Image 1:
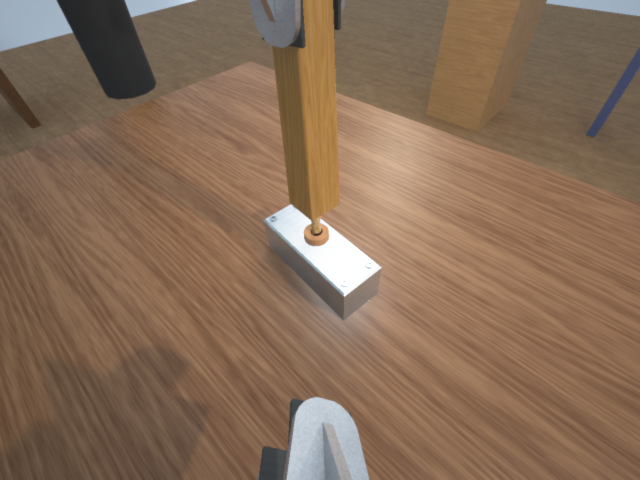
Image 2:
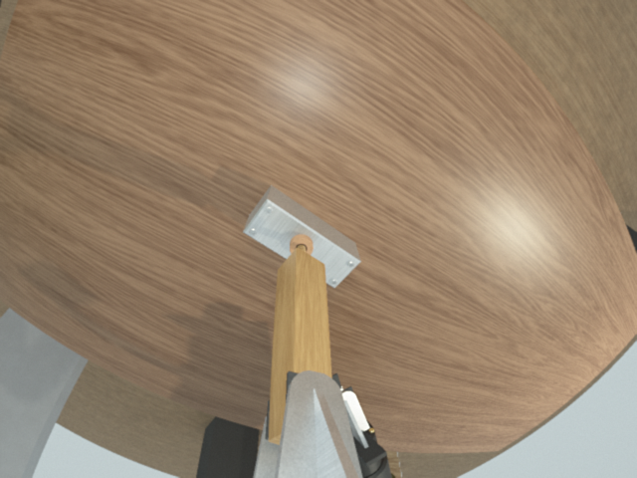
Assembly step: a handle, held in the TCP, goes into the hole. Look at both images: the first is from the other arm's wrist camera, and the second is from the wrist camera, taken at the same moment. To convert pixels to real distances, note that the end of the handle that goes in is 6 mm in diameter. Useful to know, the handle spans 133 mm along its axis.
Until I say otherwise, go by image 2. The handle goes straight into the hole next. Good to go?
Yes. It's lined up and straight, so push it straight in.
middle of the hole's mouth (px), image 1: (316, 231)
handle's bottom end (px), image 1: (316, 230)
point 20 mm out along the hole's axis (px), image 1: (314, 208)
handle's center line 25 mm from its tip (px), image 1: (314, 201)
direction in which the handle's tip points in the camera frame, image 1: [0.04, 0.67, 0.74]
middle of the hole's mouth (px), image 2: (301, 248)
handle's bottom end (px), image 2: (301, 248)
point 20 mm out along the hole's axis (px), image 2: (301, 265)
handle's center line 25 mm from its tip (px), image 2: (301, 269)
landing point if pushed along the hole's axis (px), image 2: (301, 248)
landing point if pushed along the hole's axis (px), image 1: (316, 230)
